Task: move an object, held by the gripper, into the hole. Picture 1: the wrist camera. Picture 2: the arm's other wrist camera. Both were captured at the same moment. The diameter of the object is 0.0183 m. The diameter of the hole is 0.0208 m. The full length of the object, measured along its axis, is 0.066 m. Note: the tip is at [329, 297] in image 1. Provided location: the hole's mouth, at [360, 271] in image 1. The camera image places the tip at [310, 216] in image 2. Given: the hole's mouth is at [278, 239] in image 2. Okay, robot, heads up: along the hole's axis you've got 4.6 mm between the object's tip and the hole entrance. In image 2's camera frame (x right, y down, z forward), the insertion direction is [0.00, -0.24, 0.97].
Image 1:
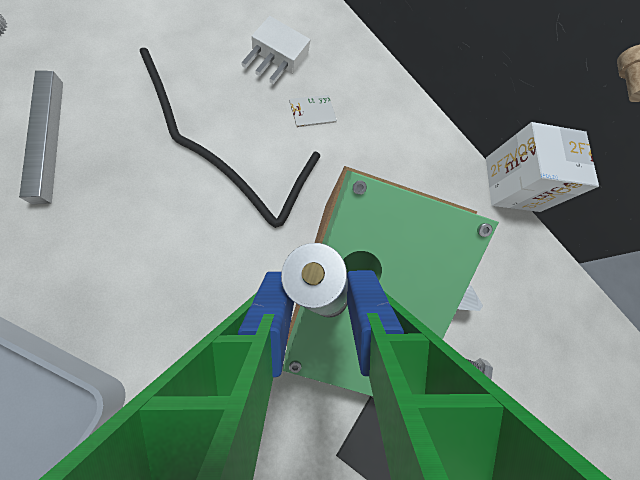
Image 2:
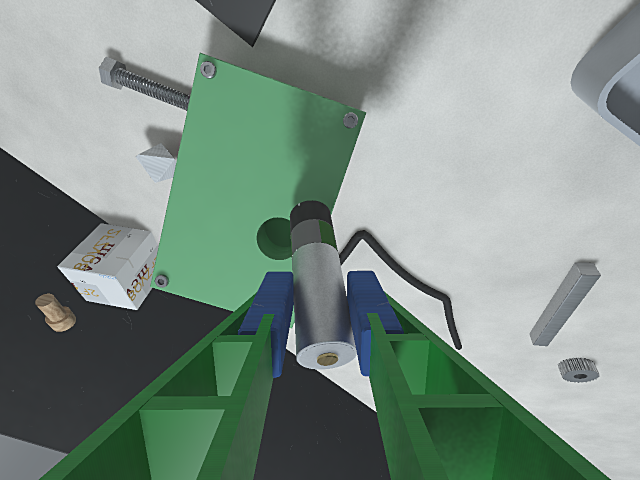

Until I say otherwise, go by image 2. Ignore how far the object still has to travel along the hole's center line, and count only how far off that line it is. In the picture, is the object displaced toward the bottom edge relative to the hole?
No
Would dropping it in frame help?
Yes
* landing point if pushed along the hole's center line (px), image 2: [310, 214]
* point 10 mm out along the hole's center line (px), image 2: [275, 244]
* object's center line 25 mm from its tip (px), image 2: [315, 257]
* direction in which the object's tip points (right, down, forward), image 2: [-0.10, -0.70, 0.71]
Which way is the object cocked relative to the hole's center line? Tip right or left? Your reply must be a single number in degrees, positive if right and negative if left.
-5.7
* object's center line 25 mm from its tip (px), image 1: [325, 291]
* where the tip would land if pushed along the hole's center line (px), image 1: [329, 293]
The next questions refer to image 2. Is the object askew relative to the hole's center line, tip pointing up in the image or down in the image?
up
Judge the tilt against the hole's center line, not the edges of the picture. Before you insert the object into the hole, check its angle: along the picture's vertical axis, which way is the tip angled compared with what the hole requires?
Up
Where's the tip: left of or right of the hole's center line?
right
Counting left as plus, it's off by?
-15.0 mm
